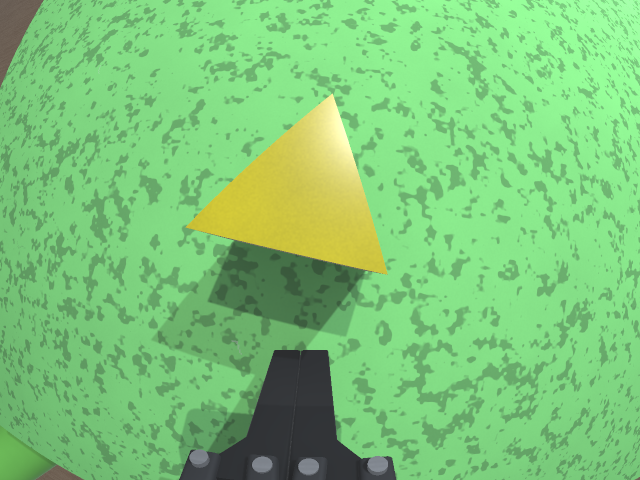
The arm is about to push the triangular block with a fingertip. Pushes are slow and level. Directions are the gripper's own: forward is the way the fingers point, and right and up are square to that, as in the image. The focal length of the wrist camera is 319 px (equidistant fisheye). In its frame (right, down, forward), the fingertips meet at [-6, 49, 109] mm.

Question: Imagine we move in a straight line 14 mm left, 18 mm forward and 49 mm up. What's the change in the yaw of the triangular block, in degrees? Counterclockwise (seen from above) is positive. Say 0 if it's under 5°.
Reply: -33
